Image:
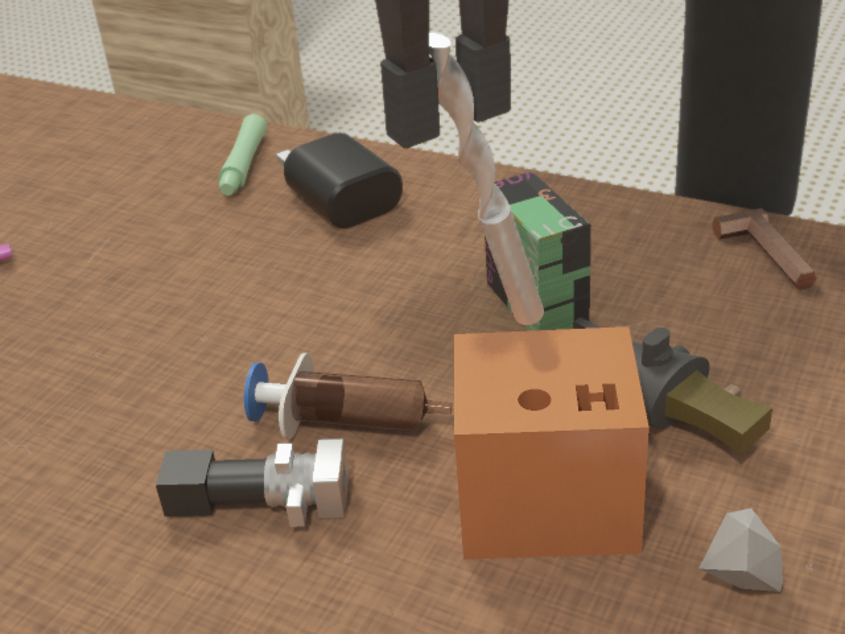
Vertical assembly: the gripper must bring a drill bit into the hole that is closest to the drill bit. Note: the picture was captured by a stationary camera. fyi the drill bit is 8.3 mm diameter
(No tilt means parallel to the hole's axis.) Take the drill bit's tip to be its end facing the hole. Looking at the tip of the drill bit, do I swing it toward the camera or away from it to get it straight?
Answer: Toward
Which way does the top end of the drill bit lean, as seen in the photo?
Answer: Left
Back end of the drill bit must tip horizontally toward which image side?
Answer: Right
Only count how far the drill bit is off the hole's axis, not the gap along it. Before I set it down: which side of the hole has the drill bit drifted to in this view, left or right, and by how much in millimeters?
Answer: Left, 0.8 millimeters
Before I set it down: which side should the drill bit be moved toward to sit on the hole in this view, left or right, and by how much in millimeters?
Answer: Right, 0.8 millimeters
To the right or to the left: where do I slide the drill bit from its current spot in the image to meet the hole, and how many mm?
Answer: To the right, 0.8 mm
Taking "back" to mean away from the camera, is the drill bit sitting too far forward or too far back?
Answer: too far back
